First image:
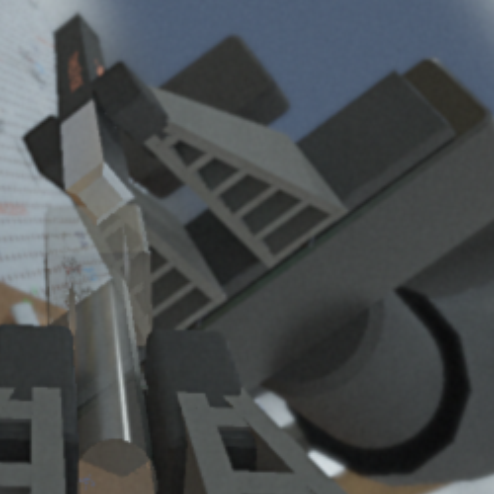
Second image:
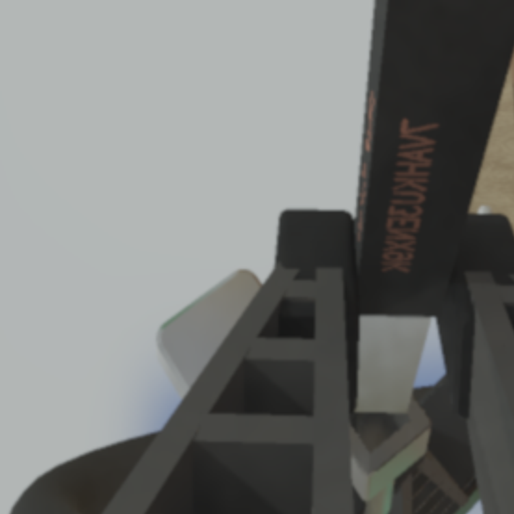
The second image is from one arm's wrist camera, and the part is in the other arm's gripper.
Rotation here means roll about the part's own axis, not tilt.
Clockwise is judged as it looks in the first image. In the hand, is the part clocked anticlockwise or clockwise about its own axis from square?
anticlockwise
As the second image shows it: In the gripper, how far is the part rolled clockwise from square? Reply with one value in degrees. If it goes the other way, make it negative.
5
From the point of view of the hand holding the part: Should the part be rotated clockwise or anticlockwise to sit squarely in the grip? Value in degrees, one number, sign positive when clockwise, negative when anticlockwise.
5
